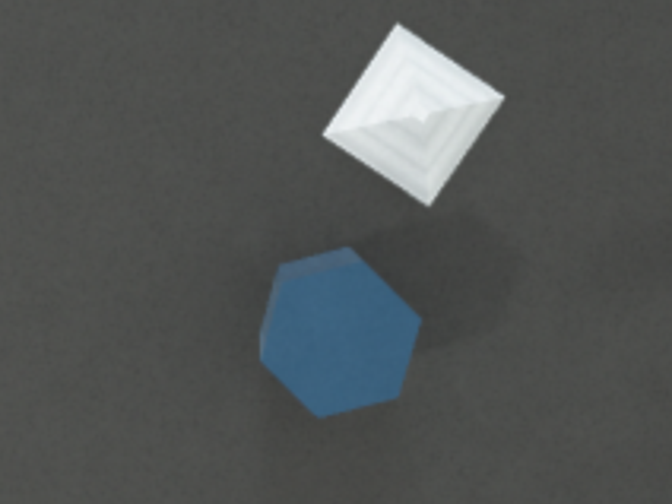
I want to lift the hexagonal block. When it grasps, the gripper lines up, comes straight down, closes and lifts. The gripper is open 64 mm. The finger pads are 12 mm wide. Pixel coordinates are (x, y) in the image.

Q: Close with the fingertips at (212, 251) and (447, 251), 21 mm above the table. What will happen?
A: A finger catches its edge, and pushes it aside.
